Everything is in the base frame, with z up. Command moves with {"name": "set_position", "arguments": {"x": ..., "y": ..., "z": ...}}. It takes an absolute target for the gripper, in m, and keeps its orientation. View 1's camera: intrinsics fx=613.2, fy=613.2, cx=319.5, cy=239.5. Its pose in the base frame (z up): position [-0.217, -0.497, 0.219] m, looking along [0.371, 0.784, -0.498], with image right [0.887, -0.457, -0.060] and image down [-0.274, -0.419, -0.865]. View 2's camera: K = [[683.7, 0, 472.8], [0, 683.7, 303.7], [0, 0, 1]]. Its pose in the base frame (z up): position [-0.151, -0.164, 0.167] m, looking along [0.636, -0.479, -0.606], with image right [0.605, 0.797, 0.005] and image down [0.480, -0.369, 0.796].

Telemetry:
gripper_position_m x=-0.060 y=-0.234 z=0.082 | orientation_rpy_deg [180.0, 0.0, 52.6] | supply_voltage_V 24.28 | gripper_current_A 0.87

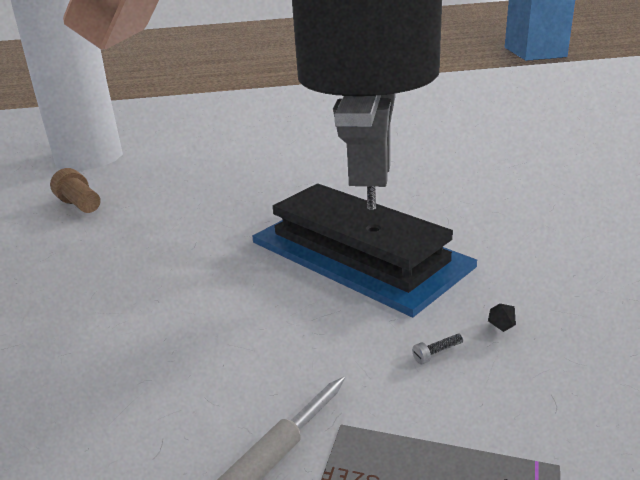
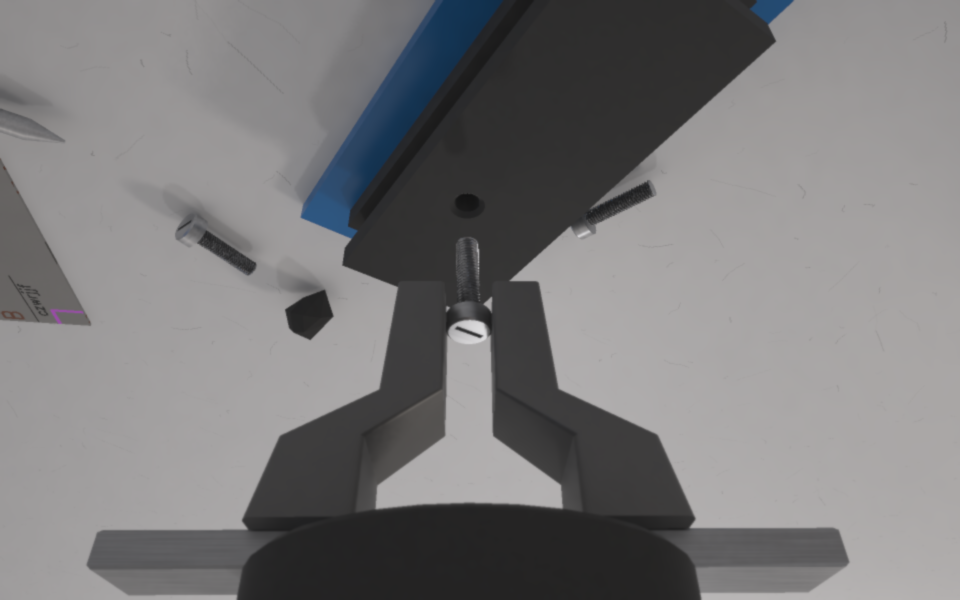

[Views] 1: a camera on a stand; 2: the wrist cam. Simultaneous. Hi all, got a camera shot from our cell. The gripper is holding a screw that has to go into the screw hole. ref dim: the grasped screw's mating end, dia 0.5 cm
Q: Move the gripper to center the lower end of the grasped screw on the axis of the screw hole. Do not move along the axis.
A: {"name": "set_position", "arguments": {"x": -0.059, "y": -0.235, "z": 0.082}}
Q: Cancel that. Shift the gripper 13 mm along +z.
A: {"name": "set_position", "arguments": {"x": -0.060, "y": -0.234, "z": 0.095}}
